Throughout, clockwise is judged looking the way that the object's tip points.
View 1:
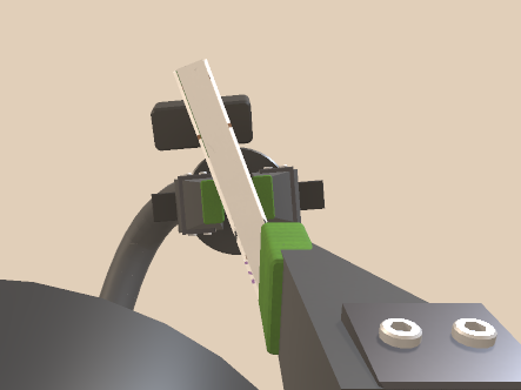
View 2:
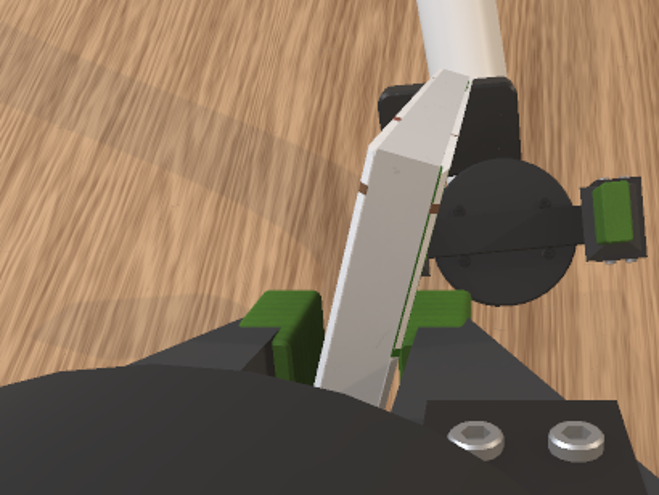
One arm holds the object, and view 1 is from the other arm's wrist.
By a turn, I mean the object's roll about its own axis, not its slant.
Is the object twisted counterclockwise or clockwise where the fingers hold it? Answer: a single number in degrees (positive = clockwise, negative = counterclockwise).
16
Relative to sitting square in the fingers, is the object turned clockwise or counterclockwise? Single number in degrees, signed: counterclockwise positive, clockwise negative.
-16
